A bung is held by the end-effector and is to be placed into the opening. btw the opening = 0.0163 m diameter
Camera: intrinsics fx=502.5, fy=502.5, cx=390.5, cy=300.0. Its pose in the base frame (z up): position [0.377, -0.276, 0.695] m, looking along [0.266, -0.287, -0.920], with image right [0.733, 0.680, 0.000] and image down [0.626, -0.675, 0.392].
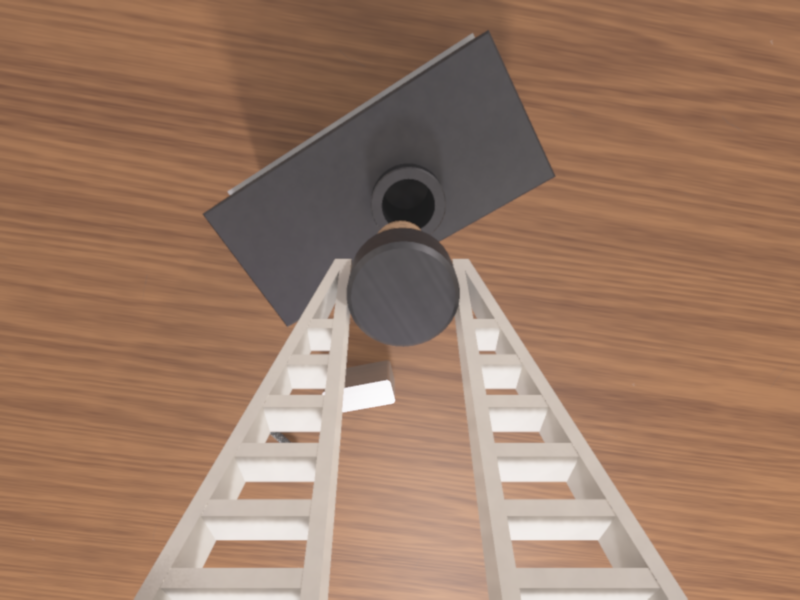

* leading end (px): (400, 248)
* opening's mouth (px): (408, 205)
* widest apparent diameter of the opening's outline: 54 px
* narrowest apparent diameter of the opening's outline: 53 px
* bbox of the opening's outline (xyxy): [381, 178, 435, 231]
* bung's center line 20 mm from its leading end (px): (401, 275)
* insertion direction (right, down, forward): [0.00, -0.39, 0.92]

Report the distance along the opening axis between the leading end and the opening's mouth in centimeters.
Unclear from nearly end-on: probably 1.90 to 3.60 cm. A side view would help.
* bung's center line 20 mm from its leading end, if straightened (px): (401, 275)
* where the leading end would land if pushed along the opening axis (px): (398, 219)

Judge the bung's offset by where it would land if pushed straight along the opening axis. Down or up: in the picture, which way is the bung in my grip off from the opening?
down

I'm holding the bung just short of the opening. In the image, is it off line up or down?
down

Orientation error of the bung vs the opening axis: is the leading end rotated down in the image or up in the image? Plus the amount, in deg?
0.0 deg

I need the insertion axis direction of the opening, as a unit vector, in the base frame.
[0.00, 0.00, -1.00]

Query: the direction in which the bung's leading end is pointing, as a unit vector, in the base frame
[0.00, 0.00, -1.00]

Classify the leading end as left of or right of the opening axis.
left

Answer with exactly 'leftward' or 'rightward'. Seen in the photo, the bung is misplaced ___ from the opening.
leftward
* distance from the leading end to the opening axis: 0.52 cm
